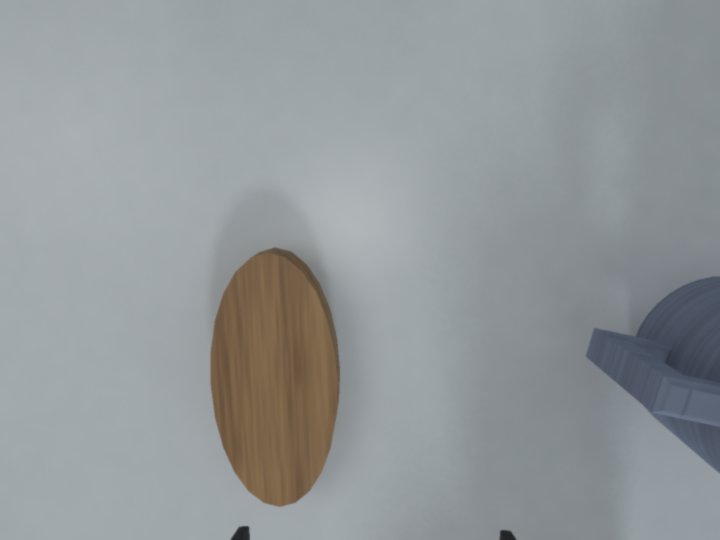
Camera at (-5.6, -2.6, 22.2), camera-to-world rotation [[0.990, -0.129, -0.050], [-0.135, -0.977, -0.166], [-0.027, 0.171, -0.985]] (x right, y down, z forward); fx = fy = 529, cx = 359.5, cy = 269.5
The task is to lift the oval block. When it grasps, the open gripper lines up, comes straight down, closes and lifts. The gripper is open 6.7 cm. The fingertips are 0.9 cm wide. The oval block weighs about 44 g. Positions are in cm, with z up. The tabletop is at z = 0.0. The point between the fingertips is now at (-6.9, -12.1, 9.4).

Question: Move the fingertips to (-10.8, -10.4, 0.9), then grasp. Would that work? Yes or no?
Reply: Yes

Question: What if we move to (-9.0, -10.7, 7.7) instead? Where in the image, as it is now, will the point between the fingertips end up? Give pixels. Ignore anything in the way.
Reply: (295, 468)
